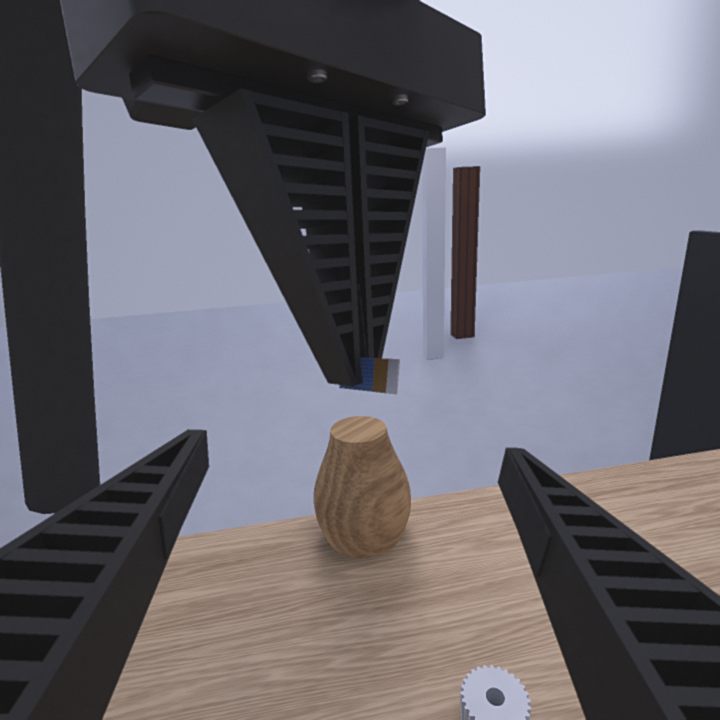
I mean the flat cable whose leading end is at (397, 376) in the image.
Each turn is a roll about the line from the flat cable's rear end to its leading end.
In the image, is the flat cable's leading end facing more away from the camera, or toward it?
Toward

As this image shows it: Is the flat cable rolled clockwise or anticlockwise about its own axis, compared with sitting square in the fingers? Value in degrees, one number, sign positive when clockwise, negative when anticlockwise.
17

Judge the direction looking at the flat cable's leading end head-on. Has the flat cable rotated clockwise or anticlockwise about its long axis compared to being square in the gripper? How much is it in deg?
Clockwise, 17°

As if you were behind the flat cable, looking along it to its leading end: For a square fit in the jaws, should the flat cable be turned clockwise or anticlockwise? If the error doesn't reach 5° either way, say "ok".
Clockwise
